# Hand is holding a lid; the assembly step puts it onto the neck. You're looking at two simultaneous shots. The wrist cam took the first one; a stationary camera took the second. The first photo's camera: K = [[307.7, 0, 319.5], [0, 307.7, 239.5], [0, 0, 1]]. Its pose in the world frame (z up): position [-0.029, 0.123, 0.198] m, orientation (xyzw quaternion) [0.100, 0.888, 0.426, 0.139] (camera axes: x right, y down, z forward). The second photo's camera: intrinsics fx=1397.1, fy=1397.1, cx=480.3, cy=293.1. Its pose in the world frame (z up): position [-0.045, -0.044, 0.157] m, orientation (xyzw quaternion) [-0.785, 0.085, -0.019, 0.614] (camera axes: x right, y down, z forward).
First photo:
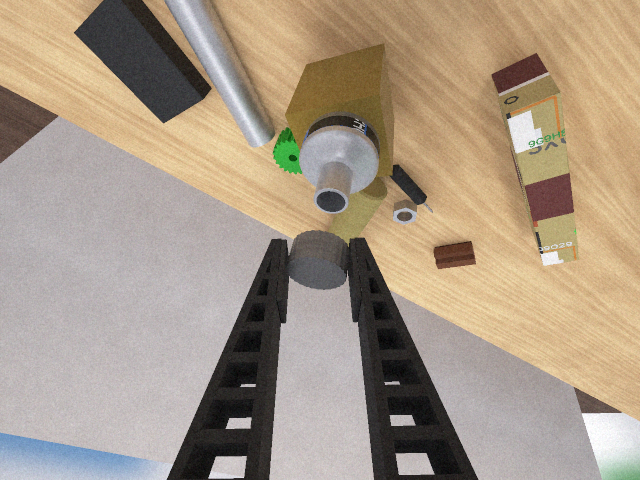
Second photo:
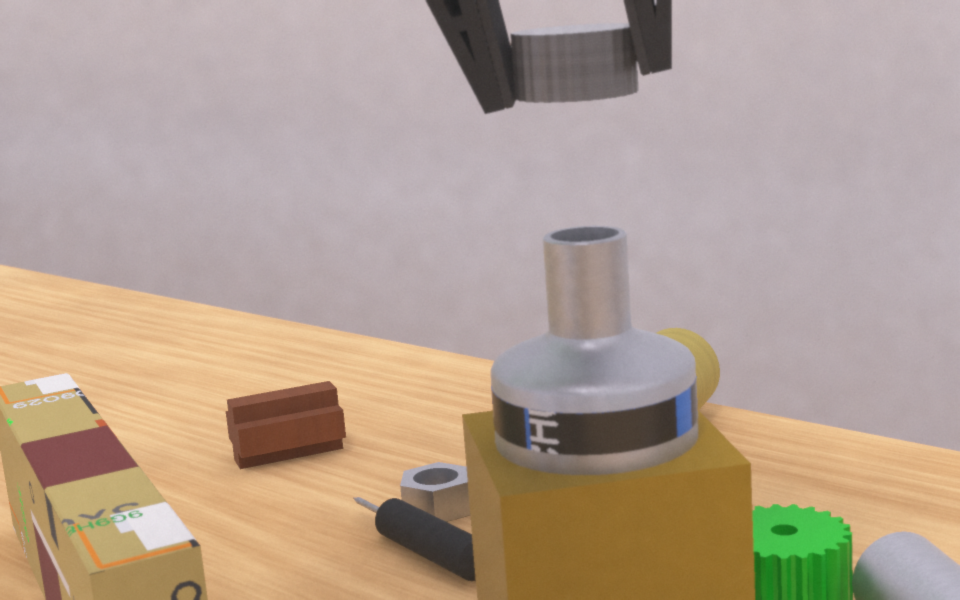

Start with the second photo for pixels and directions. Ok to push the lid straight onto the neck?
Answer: Yes. It's lined up and straight, so push it straight on.
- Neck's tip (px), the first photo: [330, 201]
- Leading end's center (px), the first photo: [321, 248]
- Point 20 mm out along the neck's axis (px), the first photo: [324, 236]
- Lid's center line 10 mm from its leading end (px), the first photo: [316, 269]
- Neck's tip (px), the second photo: [584, 234]
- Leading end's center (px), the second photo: [576, 94]
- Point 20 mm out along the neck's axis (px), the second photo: [578, 131]
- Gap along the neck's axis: 27.1 mm
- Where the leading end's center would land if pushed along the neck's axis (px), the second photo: [584, 234]
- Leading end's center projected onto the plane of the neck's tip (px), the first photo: [330, 200]
